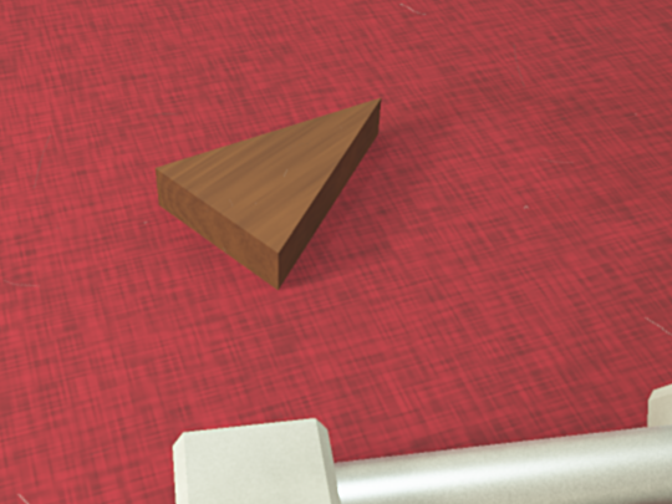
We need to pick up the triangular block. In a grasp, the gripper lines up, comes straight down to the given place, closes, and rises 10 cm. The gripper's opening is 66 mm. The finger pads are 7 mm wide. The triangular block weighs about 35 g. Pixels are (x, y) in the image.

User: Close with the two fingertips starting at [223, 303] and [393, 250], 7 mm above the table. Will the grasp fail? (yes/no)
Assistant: yes
